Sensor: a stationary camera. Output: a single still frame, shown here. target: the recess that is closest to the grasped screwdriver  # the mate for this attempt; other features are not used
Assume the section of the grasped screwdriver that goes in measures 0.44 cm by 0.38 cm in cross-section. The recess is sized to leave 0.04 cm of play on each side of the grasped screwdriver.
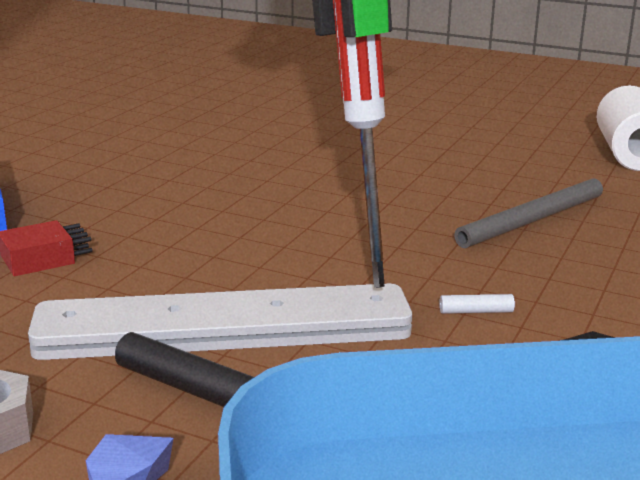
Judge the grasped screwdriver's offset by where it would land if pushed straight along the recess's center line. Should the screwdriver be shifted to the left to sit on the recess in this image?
Yes

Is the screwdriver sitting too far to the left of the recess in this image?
No

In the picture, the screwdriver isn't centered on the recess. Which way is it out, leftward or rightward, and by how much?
Rightward, 0.8 mm

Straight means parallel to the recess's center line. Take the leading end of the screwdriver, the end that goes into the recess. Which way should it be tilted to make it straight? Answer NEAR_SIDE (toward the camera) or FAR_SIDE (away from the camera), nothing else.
FAR_SIDE

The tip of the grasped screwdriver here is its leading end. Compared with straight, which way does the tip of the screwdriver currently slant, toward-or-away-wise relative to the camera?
Toward the camera

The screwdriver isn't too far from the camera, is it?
No, it isn't.

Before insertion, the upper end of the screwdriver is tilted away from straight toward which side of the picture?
Left
